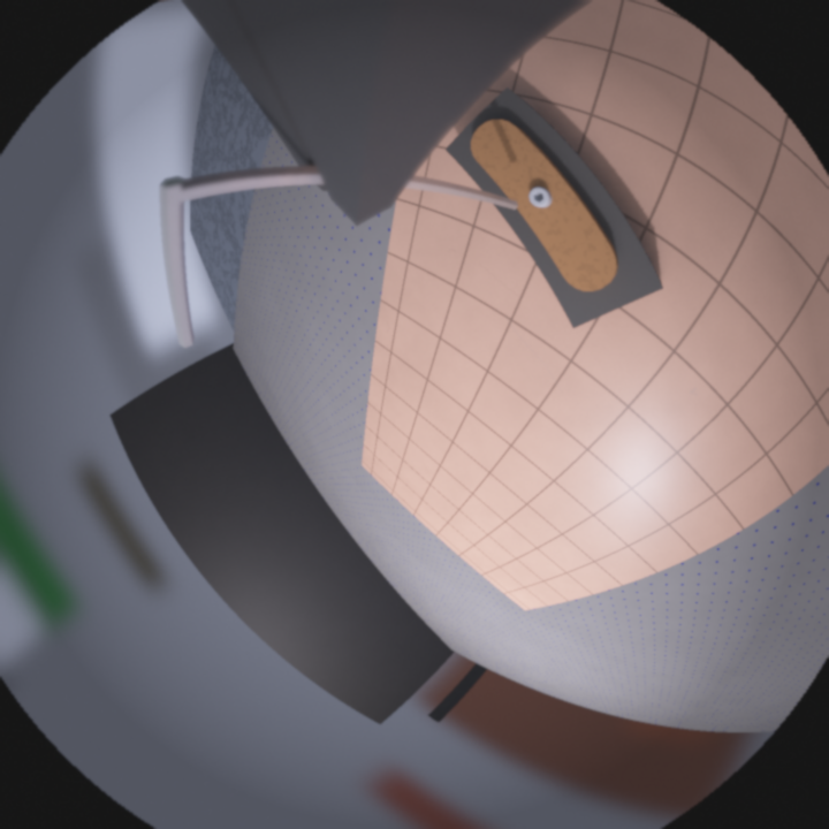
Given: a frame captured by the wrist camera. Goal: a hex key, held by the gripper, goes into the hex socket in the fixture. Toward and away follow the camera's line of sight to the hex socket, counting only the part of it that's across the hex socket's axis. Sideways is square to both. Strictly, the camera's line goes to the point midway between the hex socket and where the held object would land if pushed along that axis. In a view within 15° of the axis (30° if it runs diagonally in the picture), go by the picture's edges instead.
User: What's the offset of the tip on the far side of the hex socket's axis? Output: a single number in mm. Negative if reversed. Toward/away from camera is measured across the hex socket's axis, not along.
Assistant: 3
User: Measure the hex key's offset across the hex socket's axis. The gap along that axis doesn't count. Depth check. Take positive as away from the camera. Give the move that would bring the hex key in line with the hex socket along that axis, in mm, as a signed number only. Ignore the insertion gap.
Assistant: -3
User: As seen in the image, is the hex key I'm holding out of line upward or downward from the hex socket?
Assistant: downward
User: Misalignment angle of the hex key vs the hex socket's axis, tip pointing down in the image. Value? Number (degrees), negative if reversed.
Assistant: 4
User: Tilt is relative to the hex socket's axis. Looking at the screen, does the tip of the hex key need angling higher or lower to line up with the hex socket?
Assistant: Higher
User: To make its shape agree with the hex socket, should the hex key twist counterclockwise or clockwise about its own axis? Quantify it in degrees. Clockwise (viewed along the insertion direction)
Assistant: Hard to tell from this view: somewhere between 26 deg clockwise and 6 deg counterclockwise. I'd look again from closer, or from another side.
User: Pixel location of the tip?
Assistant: (514, 205)
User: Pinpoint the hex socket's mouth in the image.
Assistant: (538, 196)
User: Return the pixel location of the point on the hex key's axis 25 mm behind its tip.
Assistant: (470, 193)
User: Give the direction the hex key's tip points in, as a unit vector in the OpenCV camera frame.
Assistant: [0.67, -0.45, 0.60]
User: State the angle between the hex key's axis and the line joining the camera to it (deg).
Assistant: 24
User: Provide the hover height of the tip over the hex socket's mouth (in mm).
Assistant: 12
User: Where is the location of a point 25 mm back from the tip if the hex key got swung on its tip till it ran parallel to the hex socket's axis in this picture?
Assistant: (469, 199)
